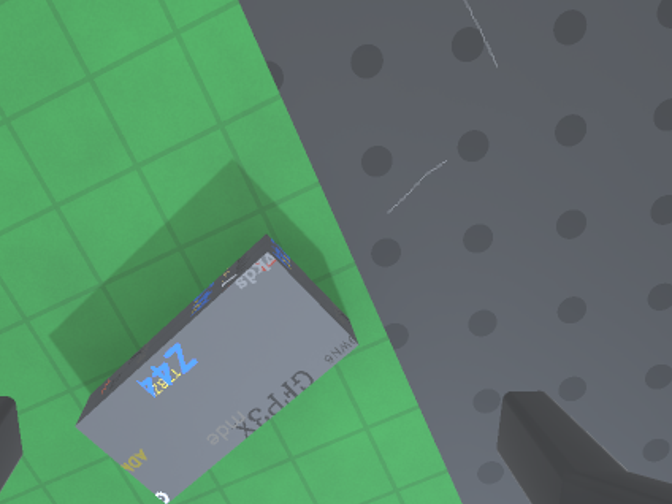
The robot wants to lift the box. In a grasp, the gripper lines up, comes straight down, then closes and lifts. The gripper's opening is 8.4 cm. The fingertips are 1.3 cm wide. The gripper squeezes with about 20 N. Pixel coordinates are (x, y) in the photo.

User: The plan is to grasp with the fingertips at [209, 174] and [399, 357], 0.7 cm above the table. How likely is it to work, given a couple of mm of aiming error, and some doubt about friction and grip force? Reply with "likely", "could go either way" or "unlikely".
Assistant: could go either way
